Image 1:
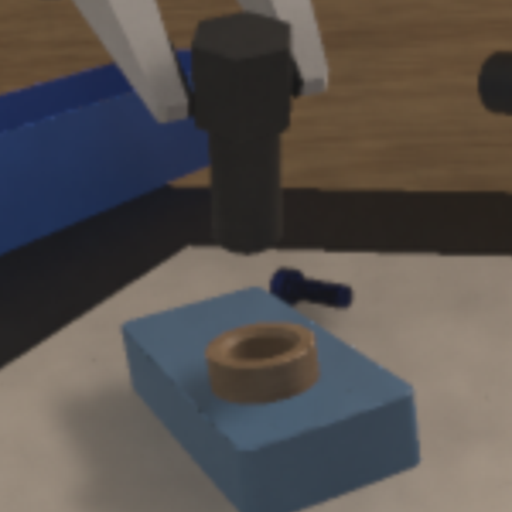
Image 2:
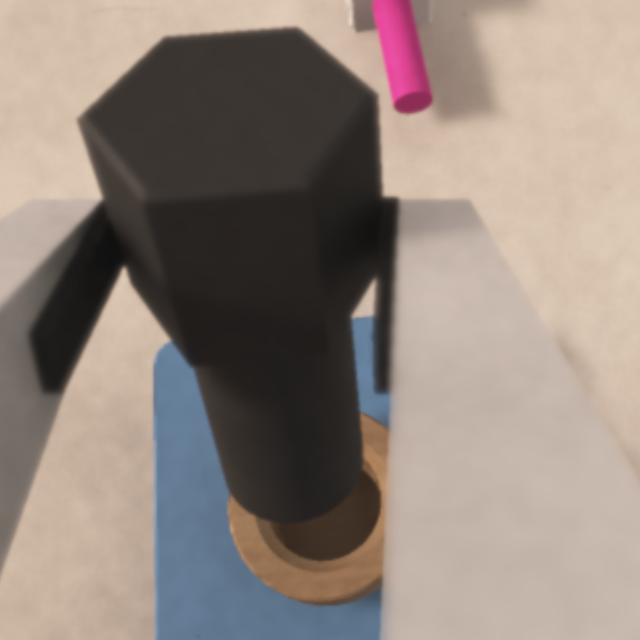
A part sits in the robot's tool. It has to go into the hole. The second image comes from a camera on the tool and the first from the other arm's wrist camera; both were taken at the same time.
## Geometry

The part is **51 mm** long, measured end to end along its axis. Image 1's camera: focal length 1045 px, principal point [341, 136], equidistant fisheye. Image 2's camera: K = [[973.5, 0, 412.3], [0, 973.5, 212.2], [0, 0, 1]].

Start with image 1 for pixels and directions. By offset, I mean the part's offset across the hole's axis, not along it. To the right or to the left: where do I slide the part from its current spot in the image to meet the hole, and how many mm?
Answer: To the left, 0.7 mm
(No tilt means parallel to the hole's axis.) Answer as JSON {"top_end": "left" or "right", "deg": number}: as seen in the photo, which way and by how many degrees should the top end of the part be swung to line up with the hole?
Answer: {"top_end": "left", "deg": 5}
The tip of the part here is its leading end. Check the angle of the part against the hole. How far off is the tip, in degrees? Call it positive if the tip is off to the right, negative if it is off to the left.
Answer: -5°
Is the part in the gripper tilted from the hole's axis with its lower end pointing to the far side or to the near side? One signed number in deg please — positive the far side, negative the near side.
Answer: 20
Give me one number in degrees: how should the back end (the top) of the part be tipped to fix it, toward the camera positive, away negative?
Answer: -20°
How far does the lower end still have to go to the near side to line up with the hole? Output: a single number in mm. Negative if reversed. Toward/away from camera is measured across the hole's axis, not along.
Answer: 0.5
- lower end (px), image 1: [247, 237]
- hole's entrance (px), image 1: [259, 343]
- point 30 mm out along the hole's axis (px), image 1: [241, 222]
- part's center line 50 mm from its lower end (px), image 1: [242, 38]
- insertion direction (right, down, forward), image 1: [0.11, 0.97, 0.22]
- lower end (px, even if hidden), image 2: [294, 464]
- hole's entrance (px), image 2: [323, 498]
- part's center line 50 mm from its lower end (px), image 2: [230, 115]
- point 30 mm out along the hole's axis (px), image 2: [298, 454]
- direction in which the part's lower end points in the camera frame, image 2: [0.01, 0.71, 0.70]
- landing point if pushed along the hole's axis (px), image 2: [317, 501]
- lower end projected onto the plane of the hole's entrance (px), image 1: [262, 342]
